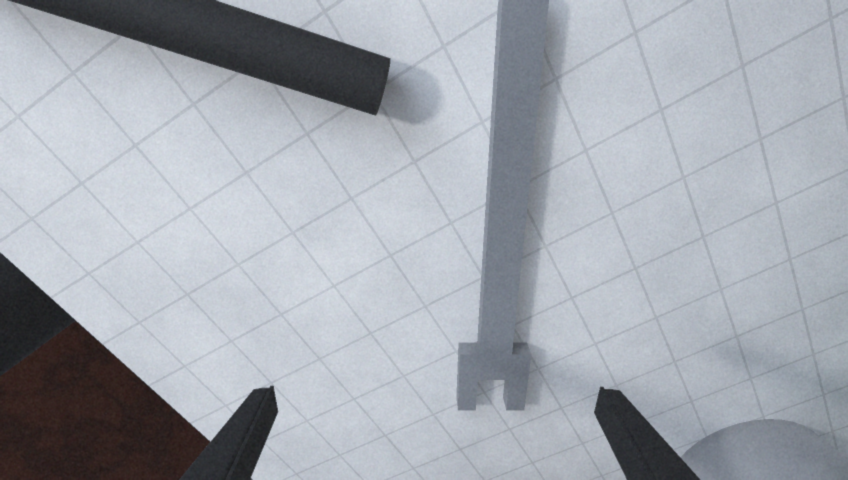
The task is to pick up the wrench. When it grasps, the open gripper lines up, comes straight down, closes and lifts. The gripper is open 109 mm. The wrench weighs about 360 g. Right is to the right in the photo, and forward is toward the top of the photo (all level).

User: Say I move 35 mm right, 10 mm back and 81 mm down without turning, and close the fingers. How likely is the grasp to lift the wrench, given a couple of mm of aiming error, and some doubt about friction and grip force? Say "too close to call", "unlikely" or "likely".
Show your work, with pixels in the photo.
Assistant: Open fingertips: (394, 297) and (598, 298)
Their height above the table: 4 mm
Way in: clear.
The fingers overlap it by 6 mm from their tips.
Width at the pads: 17 mm
Once gripped, the pads press on it head-on.
Weight: about 360 g
Center of mass: (501, 258), 24 mm horizontally from the middle of where it's gripped
The pads can hold that.
Answer: likely
